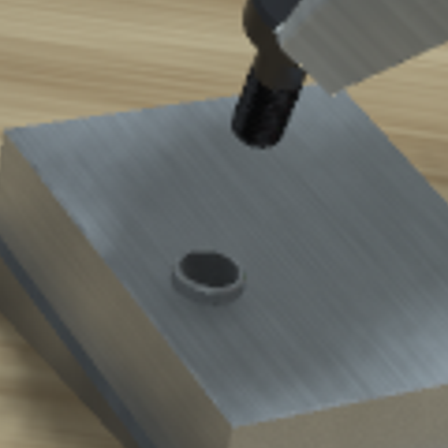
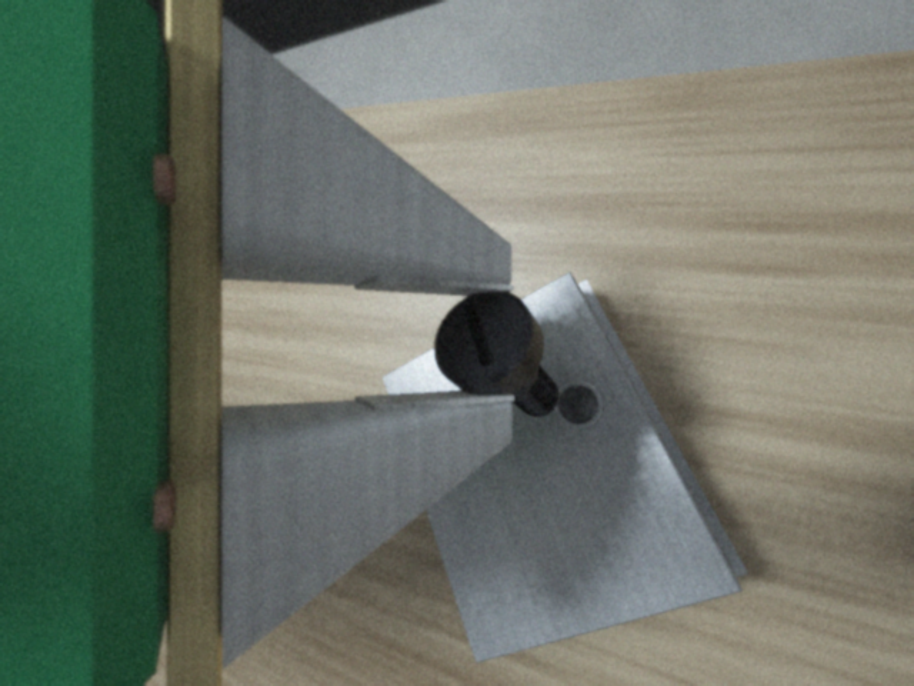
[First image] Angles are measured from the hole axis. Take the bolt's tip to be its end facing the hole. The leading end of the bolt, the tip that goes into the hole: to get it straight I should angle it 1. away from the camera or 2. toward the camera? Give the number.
2
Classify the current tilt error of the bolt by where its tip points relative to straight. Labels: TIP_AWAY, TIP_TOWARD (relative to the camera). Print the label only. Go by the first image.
TIP_AWAY
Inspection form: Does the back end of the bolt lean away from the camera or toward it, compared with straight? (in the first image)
The back end leans 14.6° toward the camera.
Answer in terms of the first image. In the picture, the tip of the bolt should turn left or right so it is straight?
right
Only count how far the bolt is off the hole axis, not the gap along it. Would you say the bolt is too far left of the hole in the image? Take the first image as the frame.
No
